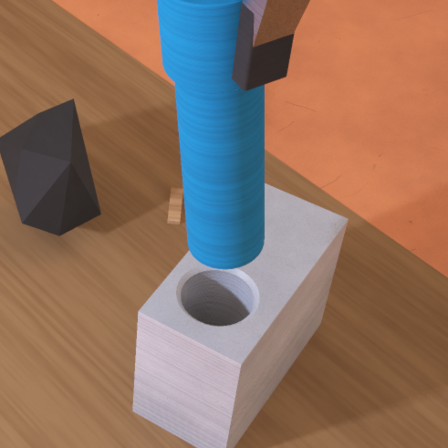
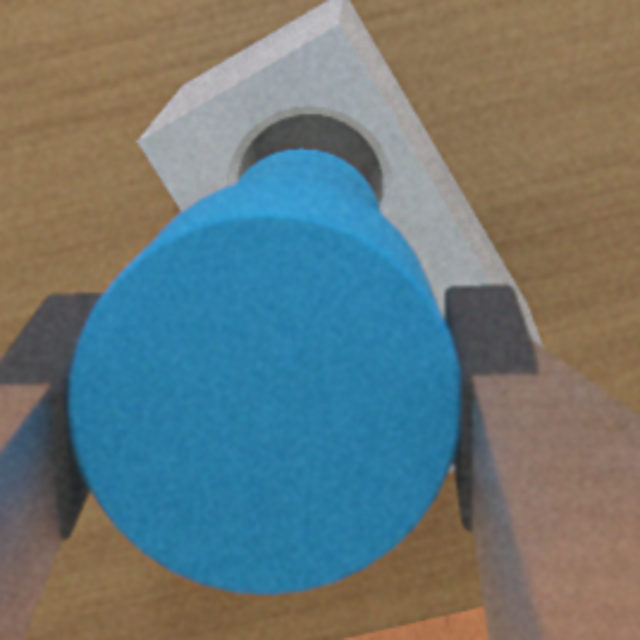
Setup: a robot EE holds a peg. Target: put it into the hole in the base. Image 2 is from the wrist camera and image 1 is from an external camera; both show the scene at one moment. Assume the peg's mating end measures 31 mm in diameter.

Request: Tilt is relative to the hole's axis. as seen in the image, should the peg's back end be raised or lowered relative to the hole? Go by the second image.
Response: it should be lowered.
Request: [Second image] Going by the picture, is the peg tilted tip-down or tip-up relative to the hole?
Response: tip-down
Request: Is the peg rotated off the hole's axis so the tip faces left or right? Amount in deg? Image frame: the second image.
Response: 1° left
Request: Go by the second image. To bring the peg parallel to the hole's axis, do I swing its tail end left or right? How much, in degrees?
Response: 1° left
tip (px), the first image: (225, 240)
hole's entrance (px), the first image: (217, 294)
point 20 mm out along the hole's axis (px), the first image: (221, 264)
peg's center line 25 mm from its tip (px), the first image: (224, 199)
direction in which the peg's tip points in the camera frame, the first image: [0.20, 0.62, 0.76]
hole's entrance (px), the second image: (309, 188)
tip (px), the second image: (302, 229)
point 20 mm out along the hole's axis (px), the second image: (306, 210)
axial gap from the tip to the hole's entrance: 35 mm
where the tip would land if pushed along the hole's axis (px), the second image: (309, 188)
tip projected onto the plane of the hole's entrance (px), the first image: (217, 294)
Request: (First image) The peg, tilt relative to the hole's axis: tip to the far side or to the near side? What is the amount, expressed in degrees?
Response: 4° to the far side
